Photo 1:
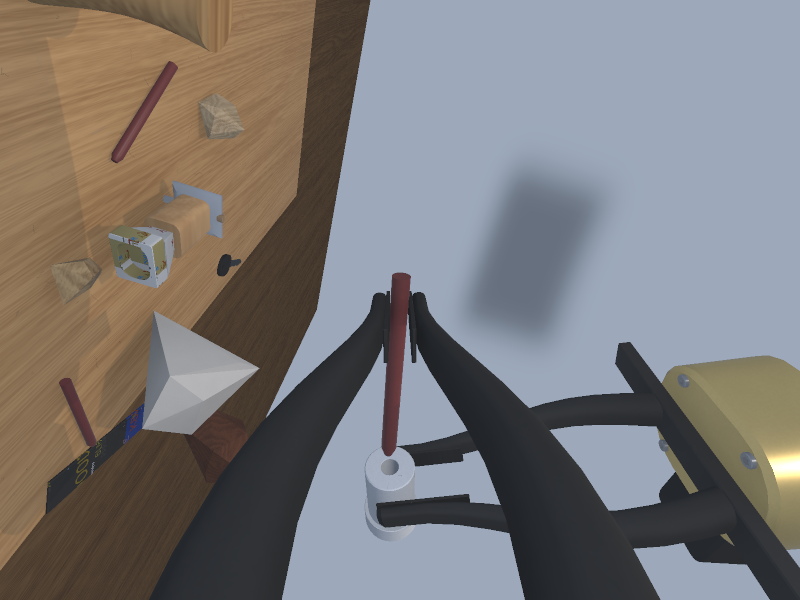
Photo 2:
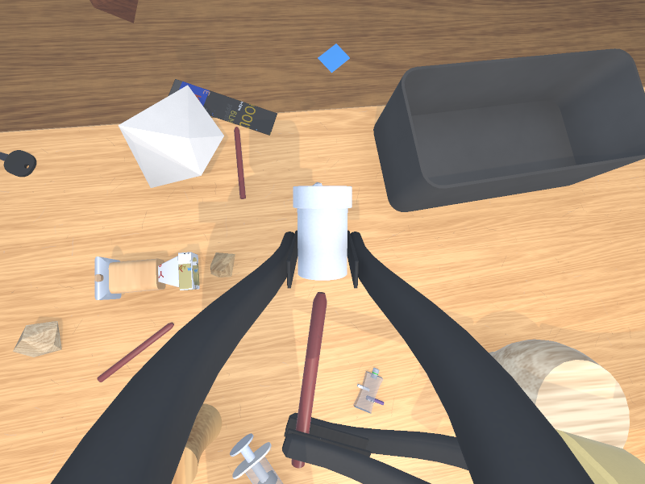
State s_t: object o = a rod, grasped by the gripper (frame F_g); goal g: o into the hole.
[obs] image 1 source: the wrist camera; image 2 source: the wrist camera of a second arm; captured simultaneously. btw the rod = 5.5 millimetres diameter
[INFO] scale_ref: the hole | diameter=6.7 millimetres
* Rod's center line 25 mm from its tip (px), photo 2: [312, 354]
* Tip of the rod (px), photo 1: [388, 453]
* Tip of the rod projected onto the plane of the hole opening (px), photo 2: [321, 274]
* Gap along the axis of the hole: 8 mm
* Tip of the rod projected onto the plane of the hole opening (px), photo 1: [388, 465]
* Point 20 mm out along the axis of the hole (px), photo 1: [388, 432]
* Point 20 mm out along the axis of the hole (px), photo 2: [322, 323]
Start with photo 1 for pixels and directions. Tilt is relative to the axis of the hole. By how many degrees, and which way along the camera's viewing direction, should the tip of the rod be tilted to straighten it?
8° away from the camera
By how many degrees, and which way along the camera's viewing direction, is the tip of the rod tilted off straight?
8° toward the camera
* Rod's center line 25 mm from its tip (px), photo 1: [392, 399]
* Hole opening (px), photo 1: [389, 466]
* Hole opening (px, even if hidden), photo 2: [322, 274]
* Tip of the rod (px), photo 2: [321, 292]
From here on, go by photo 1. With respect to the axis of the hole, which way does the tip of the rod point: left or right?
Left
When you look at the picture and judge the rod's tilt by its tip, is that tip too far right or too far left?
The tip is too far left.
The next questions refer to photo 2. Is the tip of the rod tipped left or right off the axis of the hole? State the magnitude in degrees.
8 degrees right
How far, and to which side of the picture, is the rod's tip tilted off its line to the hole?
8° to the right
